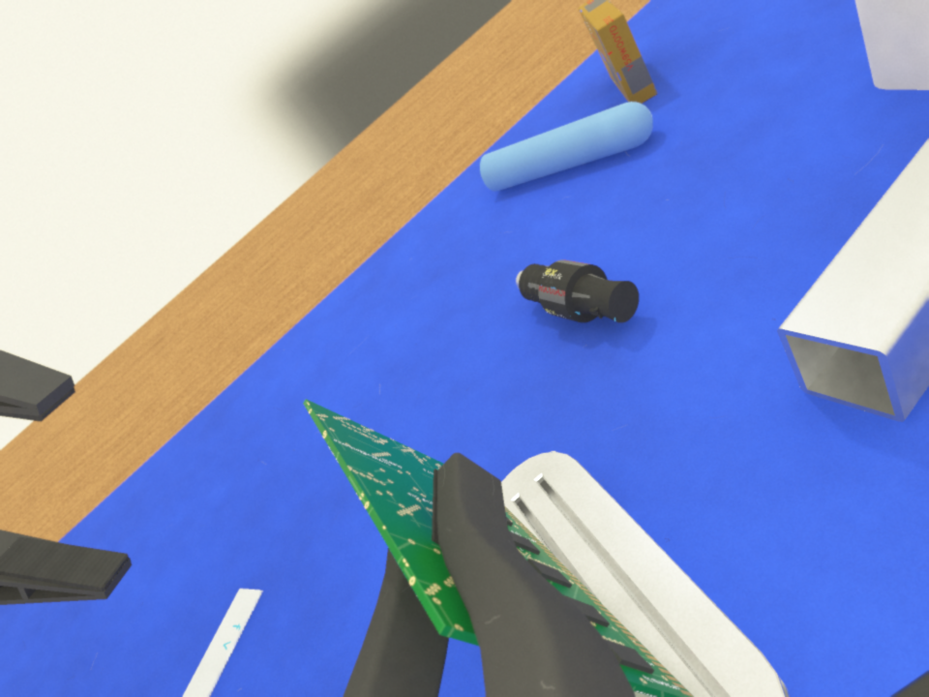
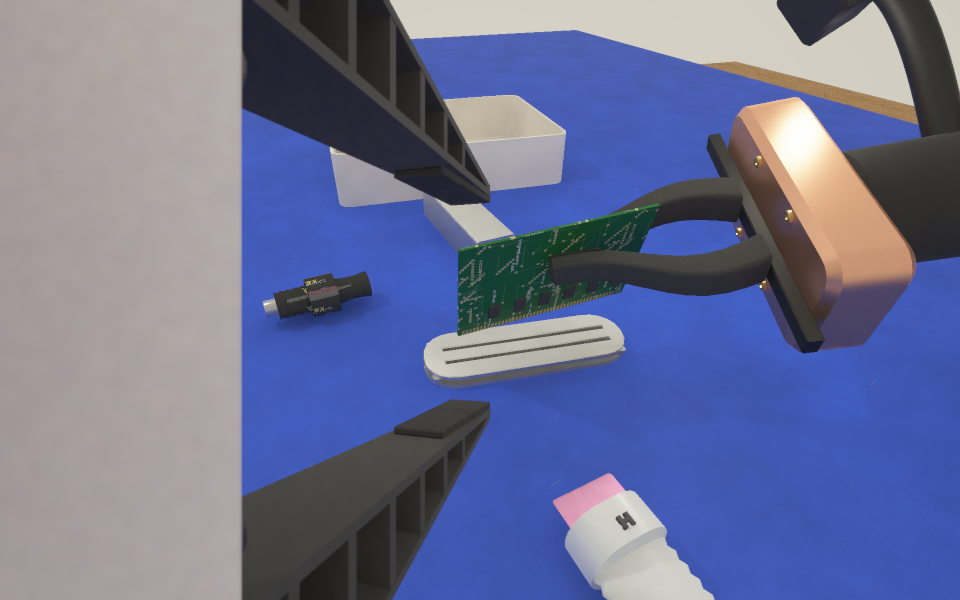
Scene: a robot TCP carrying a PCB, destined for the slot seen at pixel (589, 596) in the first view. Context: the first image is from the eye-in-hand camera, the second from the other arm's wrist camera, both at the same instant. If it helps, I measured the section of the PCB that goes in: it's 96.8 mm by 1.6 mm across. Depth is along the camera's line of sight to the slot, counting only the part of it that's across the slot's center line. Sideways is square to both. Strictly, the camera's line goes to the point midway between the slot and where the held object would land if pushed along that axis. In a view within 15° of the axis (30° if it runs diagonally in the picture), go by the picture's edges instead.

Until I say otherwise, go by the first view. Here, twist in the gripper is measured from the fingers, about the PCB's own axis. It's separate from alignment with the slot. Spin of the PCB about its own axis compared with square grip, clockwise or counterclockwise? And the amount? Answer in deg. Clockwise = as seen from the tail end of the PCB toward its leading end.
Counterclockwise, 19°
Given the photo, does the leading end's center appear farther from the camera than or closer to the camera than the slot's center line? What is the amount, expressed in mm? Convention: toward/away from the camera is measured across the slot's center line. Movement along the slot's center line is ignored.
Closer, 6 mm
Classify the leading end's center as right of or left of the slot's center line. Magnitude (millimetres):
0 mm
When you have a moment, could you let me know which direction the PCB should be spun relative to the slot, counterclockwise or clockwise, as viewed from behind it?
Clockwise
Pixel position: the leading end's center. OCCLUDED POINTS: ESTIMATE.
(560, 565)
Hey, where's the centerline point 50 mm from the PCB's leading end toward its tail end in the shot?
(408, 503)
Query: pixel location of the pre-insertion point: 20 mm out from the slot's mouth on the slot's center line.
(557, 563)
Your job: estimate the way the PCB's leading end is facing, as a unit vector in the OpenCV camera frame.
[0.75, 0.44, 0.50]
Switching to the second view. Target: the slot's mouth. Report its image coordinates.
(530, 349)
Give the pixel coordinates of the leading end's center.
(542, 312)
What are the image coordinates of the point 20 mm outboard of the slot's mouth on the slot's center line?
(532, 322)
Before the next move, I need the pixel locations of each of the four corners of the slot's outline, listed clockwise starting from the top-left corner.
(448, 360), (606, 336), (608, 339), (449, 363)
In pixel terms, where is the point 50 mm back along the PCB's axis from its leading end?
(558, 249)
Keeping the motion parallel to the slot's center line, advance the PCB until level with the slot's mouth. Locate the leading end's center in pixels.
(539, 347)
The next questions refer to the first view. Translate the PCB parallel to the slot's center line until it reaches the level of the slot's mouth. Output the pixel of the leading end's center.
(601, 608)
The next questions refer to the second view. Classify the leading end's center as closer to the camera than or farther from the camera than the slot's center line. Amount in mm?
Farther, 3 mm
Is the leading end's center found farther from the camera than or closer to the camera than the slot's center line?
Farther
